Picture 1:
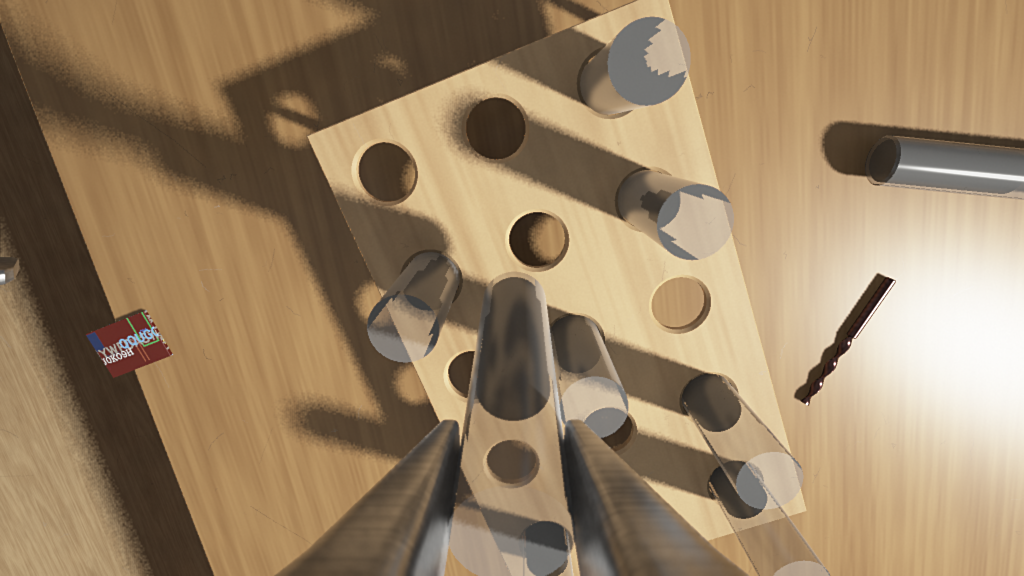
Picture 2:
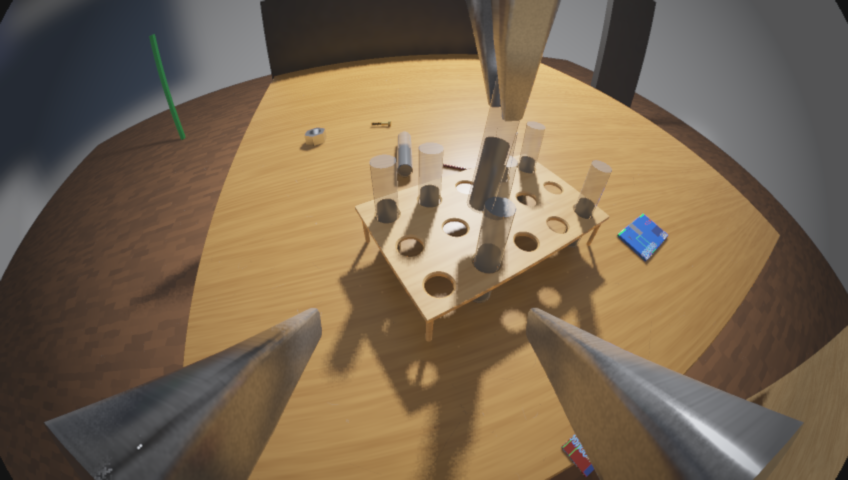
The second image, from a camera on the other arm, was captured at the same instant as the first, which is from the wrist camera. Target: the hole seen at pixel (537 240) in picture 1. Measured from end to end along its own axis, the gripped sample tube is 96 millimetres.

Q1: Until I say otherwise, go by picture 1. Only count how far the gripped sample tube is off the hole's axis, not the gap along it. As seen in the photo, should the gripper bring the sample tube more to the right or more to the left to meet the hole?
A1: It should bring it more to the right.
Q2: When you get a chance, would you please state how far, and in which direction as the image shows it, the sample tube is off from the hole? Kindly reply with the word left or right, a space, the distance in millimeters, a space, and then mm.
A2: left 8.4 mm
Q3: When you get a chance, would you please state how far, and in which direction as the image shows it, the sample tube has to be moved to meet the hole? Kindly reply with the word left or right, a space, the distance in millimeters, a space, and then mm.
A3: right 8.4 mm
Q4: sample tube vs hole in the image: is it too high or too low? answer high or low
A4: low
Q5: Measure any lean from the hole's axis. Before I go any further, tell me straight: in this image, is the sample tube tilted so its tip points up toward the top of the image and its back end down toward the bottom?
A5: Yes
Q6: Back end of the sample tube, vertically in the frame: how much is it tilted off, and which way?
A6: 6°, down
